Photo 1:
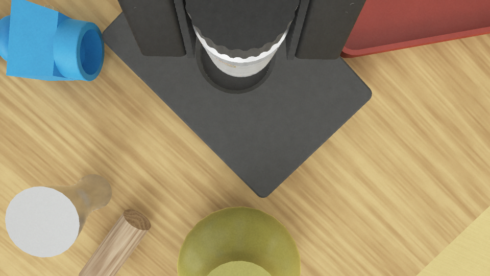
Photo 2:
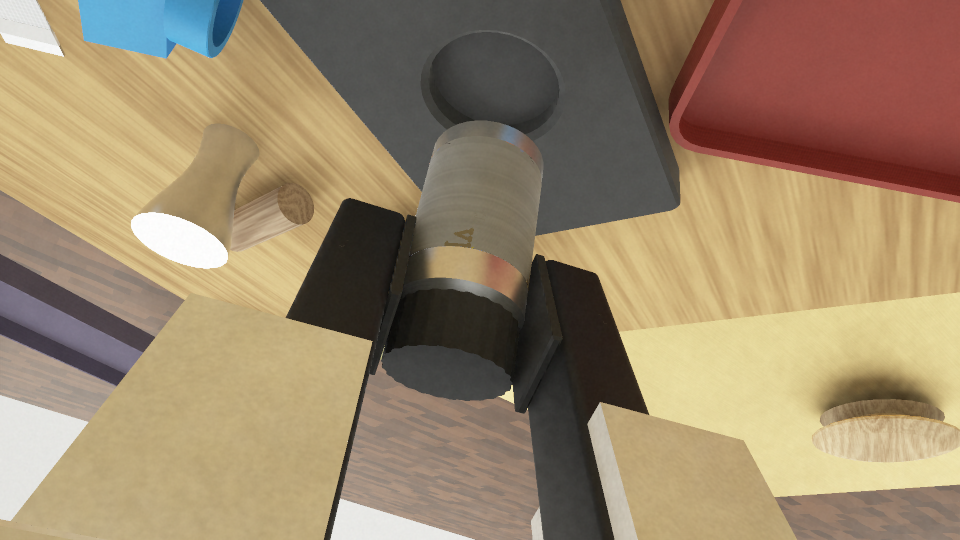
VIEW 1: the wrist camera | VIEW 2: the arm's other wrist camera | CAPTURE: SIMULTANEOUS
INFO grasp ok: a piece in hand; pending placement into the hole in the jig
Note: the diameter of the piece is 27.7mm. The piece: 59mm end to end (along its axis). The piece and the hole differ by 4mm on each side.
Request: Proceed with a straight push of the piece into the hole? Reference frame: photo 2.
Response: Yes. It's lined up and straight, so slide it straight in.

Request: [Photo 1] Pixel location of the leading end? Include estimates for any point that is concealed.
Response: (240, 43)

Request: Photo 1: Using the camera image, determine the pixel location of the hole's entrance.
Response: (235, 53)

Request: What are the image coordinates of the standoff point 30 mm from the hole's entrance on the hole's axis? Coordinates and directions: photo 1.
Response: (234, 40)

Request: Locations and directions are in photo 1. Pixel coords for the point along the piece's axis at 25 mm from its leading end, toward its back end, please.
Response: (241, 28)

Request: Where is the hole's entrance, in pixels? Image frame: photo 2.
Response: (492, 94)

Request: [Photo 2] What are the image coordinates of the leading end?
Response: (489, 156)

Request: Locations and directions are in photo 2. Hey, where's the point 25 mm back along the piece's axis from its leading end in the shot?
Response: (473, 236)

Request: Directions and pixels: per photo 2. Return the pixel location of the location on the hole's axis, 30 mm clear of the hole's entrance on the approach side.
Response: (475, 177)

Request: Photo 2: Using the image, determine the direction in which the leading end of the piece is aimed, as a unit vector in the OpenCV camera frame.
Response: [0.15, -0.83, 0.54]

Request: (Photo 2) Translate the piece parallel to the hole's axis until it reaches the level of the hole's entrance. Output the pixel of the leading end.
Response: (500, 97)

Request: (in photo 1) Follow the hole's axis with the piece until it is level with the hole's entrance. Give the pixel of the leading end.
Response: (240, 52)
